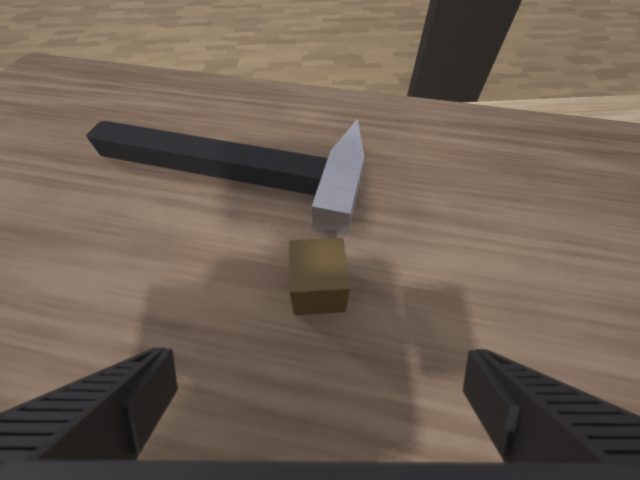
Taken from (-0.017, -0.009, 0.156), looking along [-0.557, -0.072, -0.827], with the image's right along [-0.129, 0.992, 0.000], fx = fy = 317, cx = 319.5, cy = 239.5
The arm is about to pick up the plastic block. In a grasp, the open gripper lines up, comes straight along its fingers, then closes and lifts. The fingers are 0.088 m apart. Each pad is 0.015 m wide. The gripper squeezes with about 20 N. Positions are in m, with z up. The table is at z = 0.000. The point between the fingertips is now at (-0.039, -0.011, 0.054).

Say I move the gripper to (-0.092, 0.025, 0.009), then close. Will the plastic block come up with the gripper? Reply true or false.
false

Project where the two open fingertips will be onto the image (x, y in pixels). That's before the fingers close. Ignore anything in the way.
(317, 289) and (490, 290)

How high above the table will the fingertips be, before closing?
0.009 m

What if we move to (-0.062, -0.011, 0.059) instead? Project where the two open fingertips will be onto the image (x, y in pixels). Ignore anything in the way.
(196, 291) and (462, 293)
